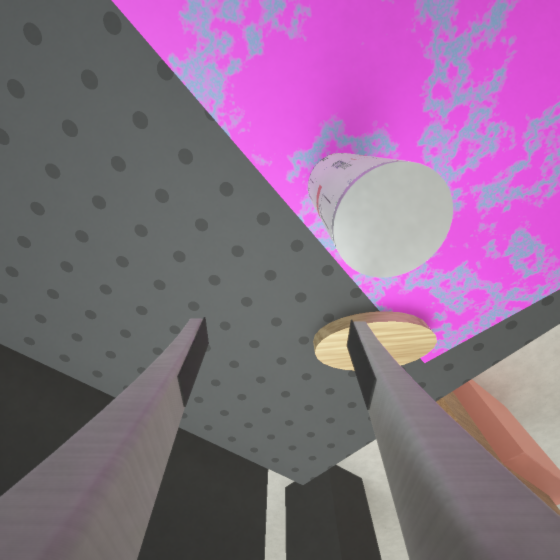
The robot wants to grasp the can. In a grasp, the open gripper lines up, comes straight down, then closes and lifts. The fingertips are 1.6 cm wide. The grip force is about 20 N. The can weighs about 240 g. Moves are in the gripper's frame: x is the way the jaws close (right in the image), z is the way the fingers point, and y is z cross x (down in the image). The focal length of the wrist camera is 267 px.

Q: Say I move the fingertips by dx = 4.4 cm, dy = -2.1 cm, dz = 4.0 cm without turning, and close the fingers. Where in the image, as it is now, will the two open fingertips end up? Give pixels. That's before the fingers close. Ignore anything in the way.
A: [295, 261] and [412, 263]

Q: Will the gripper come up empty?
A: Yes

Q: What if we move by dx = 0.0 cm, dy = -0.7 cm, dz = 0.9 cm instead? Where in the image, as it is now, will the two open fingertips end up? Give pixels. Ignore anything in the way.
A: [210, 308] and [346, 310]

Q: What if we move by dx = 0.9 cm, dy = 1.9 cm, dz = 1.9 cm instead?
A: [233, 337] and [351, 339]

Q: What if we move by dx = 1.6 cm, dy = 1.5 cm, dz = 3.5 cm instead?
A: [248, 315] and [357, 317]

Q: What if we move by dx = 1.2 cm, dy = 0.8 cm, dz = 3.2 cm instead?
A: [241, 308] and [355, 310]
